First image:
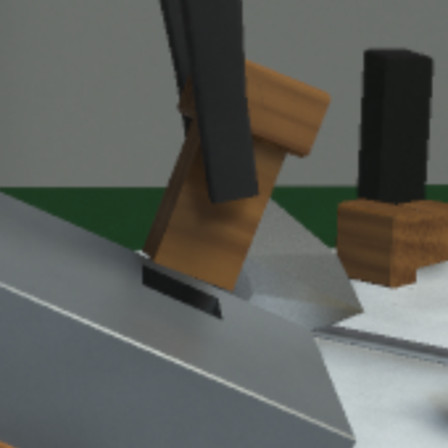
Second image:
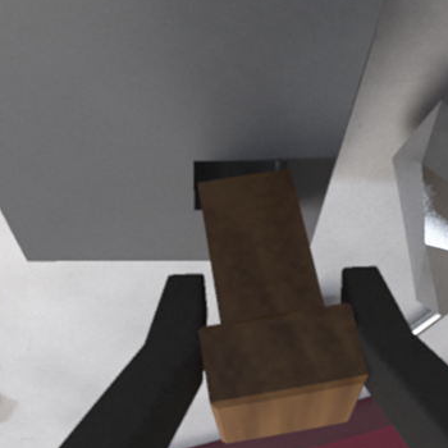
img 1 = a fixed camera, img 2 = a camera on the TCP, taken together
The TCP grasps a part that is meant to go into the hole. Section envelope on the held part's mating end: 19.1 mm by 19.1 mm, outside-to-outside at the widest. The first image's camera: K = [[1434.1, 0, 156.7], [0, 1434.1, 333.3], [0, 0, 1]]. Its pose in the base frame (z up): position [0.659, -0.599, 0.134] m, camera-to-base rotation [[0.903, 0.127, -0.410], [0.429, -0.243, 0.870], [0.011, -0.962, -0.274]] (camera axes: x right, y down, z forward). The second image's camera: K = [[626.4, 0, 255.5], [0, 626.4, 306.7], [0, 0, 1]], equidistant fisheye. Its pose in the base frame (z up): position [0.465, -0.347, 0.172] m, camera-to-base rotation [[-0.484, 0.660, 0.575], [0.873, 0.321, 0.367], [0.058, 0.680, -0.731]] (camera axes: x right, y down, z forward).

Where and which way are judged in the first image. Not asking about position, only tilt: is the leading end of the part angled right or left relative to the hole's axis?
Right

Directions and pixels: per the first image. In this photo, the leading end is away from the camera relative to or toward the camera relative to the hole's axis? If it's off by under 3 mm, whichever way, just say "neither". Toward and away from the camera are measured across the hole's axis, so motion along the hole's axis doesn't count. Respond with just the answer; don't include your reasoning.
neither

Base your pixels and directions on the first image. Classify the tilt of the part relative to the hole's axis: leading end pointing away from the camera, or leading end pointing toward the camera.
Toward

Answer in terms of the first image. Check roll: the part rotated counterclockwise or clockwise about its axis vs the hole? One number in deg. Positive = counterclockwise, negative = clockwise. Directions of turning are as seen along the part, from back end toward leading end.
+5
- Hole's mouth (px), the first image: [181, 291]
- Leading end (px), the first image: [186, 271]
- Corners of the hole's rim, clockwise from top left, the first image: [142, 264], [218, 298], [222, 320], [141, 284]
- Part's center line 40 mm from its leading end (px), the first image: [250, 105]
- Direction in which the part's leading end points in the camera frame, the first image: [-0.36, 0.93, 0.12]
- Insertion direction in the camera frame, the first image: [-0.42, 0.88, 0.25]
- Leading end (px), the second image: [245, 202]
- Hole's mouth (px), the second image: [238, 187]
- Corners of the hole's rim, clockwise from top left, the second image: [192, 160], [288, 161], [278, 211], [194, 210]
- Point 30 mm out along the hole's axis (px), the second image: [241, 312]
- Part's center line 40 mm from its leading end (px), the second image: [280, 375]
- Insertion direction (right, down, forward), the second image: [-0.03, -0.92, 0.39]
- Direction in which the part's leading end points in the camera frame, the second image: [-0.17, -0.89, 0.43]
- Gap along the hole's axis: 4.5 mm
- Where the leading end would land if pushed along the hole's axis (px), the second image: [245, 185]
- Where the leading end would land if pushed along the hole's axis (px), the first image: [177, 288]
